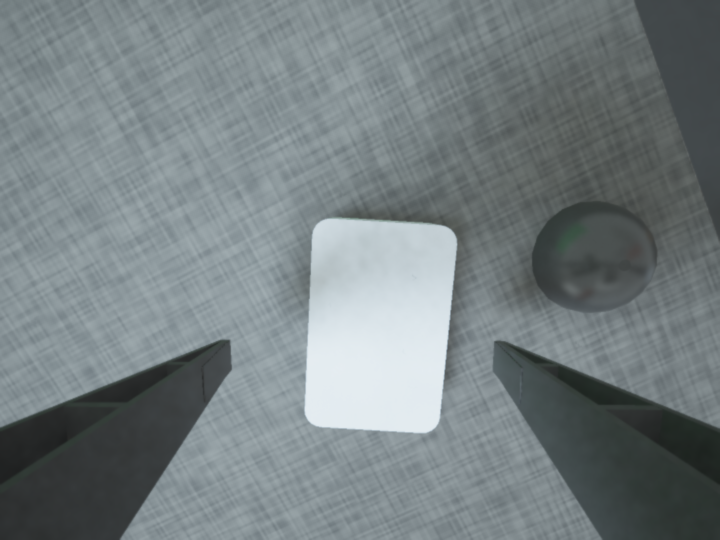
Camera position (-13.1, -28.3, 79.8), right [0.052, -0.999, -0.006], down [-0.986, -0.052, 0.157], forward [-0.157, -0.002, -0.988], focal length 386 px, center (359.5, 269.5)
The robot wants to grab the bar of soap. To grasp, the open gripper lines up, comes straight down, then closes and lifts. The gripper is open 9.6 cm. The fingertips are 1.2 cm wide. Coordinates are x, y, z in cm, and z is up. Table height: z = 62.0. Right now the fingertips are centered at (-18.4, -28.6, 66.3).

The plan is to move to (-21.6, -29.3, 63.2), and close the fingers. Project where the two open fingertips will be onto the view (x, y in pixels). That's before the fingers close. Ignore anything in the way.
(268, 397) and (478, 398)

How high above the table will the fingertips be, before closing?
1.2 cm

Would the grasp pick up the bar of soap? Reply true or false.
true
